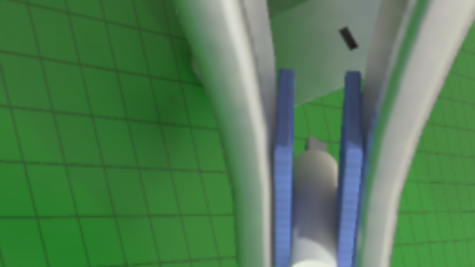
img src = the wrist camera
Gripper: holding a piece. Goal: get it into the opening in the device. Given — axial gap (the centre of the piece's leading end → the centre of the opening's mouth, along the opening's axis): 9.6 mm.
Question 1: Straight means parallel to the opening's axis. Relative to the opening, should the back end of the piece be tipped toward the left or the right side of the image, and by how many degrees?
Toward the left side, 14 degrees
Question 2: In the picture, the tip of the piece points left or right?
left
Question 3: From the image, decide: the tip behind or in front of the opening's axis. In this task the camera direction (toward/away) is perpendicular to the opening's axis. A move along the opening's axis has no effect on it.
Behind
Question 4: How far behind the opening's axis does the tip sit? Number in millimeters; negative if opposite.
14
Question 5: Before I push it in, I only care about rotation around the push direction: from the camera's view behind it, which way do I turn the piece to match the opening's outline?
Clockwise
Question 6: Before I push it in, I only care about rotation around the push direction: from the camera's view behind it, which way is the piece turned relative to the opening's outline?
Counterclockwise
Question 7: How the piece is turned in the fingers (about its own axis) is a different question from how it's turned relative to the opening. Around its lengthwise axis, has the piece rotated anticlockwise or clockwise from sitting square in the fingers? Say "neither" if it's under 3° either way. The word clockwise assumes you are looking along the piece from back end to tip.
Clockwise
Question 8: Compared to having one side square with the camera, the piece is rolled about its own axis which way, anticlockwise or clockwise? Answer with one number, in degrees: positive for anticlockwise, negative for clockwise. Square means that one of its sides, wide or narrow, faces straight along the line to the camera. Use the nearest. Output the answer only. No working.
-32
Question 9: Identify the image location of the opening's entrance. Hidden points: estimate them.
[348, 38]
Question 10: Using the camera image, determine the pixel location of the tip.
[315, 142]
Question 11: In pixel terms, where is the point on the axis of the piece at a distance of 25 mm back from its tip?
[313, 249]
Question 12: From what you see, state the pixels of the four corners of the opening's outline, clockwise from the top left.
[338, 30], [346, 26], [358, 47], [350, 51]
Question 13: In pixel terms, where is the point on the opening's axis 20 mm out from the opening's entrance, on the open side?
[317, 113]
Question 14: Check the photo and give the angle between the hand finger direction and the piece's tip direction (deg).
90°
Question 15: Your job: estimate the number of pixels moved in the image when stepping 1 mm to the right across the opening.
6.0
